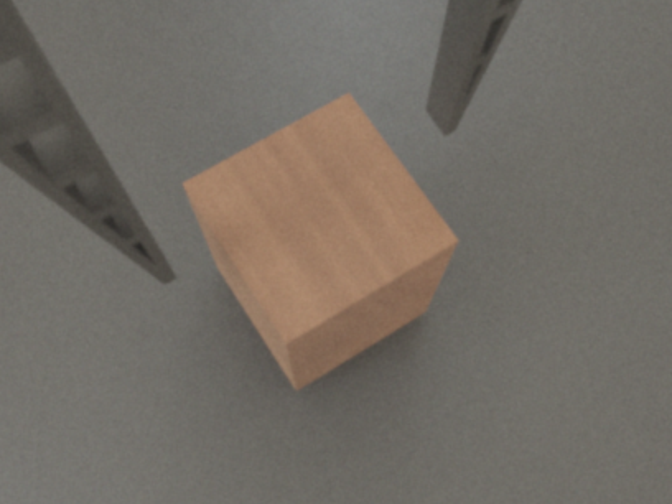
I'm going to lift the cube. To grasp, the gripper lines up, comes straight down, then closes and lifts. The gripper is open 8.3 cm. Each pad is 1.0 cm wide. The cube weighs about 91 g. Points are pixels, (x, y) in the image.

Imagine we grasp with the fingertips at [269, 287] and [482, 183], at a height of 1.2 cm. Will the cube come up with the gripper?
No
